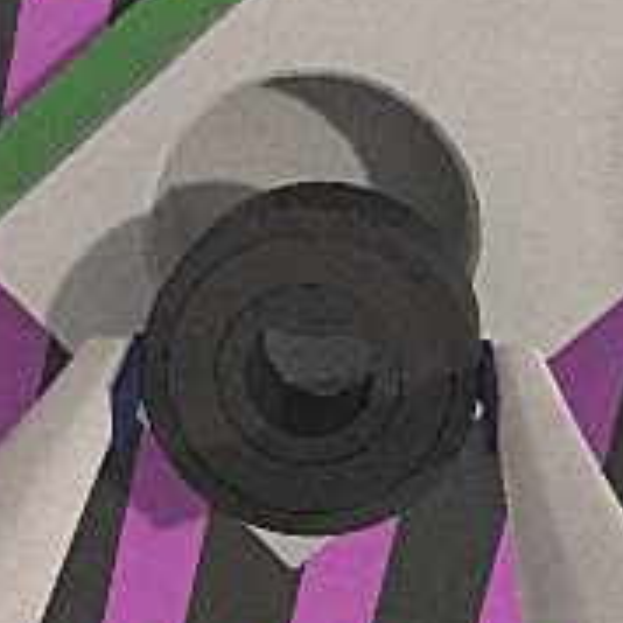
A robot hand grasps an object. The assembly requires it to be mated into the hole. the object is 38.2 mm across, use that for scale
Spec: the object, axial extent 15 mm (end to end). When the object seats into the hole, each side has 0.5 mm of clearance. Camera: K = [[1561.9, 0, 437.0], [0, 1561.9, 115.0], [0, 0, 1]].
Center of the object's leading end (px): (323, 336)
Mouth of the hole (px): (311, 233)
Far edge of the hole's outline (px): (289, 381)
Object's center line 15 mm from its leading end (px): (308, 375)
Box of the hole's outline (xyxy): [151, 77, 472, 382]
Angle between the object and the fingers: 6 degrees
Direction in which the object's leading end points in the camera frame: [0.04, -0.15, 0.99]
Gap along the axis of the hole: 3.7 mm
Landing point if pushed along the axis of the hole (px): (325, 324)

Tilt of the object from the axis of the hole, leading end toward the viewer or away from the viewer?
Away

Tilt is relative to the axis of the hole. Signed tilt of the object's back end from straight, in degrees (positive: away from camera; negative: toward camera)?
-5°

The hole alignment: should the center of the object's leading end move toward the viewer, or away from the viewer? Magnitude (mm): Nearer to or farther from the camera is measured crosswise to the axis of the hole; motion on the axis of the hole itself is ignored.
Toward, 11.4 mm

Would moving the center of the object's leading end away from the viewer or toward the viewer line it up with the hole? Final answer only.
Toward

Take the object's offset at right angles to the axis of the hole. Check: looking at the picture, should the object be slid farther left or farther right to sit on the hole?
Farther left

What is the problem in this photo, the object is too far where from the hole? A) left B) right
B

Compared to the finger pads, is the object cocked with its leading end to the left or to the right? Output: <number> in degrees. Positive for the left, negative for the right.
-4
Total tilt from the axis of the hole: 6 degrees
